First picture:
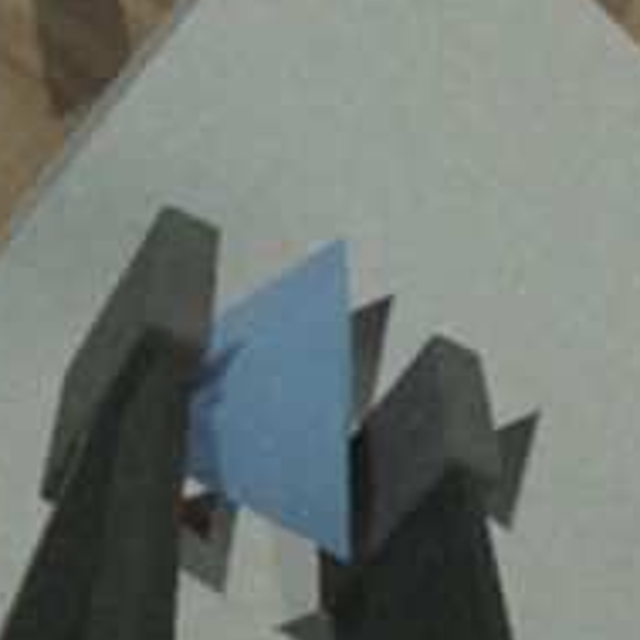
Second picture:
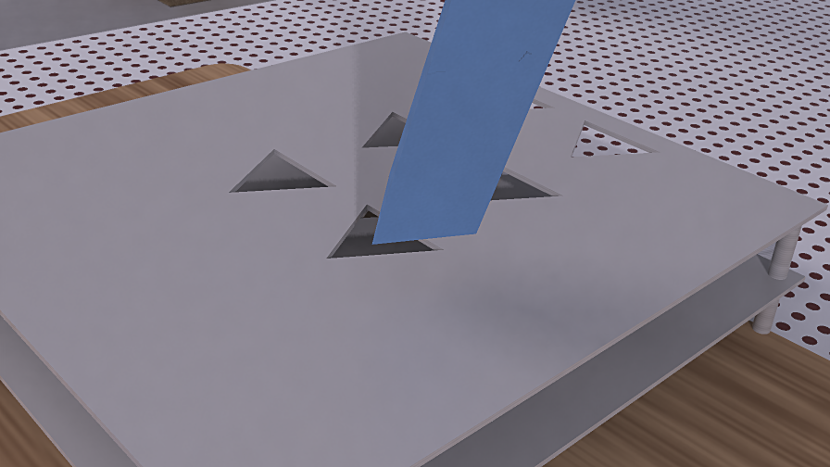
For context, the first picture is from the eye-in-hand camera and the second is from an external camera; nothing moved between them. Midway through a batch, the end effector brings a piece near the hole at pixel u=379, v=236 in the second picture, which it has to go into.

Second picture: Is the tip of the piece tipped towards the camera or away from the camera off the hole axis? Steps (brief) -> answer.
If it were straight, the piece would be seen about 61° from end-on
It's seen about 49° from end-on
Its back end leans 61 - 49 = 12° towards the camera, so its tip points away from the camera
Answer: Away
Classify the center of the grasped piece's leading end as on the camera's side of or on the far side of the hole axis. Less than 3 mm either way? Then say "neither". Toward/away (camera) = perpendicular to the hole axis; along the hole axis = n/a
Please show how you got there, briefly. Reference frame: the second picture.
The second picture: tip at (413, 215), hole at (379, 236)
The first picture: tip at (306, 308), hole at (340, 359)
Let g be the gap along the axis, d the offset away from the second picture's camera, and s the offset to the right in the second picture
s ≈ 7.3 mm
In the second picture it looks 4.7 mm out along the axis: 0.86 g + 0.51 d - 0.01 s = 4.7
In the first picture it looks -9.8 mm out along the axis: 0.41 g + 0.83 d - 0.38 s = -9.8
Solving: g = 14.9 mm, d = -15.8 mm
Answer: Camera's side
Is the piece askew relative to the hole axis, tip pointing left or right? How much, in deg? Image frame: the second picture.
Left, 12°
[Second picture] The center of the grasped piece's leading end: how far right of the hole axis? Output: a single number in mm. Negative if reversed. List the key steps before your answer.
Tip at (413, 215), hole at (379, 236)
Gap along the axis ≈ 15.0 mm
Pushed straight in, it lands at (409, 275)
Its miss has a component of 32.3 px right
Scale that way ≈ 4.46 px/mm
Offset = 32.3 / 4.46 = 7.2 mm
Answer: +7.2
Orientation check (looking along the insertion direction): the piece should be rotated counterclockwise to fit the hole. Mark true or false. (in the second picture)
False
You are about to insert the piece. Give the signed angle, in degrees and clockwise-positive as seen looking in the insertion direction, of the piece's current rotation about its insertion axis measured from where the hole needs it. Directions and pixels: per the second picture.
-11°
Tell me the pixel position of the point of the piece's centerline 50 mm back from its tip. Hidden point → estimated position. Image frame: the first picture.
(291, 359)
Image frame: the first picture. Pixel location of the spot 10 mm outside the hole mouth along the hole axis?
(353, 379)
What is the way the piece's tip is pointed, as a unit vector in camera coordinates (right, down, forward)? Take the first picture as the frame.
[0.06, -0.15, 0.99]
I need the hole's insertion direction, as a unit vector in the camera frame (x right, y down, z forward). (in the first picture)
[-0.18, -0.33, 0.93]
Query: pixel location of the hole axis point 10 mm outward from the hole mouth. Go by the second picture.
(380, 198)
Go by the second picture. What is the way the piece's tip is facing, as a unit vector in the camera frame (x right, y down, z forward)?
[-0.26, 0.70, 0.67]
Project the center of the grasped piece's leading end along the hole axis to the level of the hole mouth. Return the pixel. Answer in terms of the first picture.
(289, 282)
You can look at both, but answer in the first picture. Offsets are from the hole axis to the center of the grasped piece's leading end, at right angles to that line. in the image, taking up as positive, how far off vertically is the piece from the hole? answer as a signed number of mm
+14.8 mm
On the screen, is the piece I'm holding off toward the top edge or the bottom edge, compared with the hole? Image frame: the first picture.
top
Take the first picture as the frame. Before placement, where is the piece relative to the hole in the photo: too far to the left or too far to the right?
It's too far to the left.
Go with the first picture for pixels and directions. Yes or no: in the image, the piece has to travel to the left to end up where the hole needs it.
No
